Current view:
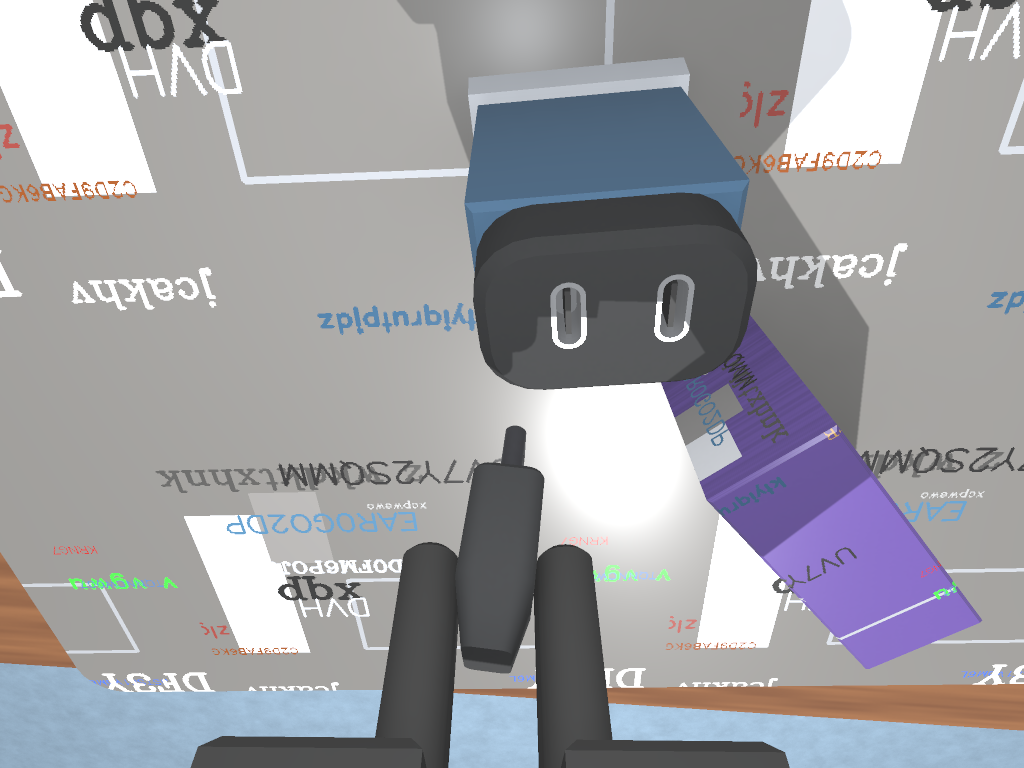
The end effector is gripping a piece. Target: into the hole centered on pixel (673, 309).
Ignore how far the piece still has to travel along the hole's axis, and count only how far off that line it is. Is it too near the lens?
No
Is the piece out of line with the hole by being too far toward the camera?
No
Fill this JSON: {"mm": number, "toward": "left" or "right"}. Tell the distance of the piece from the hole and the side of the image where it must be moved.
{"mm": 22.0, "toward": "right"}
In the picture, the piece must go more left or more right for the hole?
More right
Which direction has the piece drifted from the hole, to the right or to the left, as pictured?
It has drifted to the left.
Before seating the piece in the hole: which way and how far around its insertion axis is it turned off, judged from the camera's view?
clockwise 7°
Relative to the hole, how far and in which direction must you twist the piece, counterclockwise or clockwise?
Twist it 7° counterclockwise.
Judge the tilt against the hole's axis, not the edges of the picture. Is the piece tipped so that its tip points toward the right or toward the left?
Its tip points toward the right.
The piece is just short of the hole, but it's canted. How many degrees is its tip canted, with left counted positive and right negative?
-9°
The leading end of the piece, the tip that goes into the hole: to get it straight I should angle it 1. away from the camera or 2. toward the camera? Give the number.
1
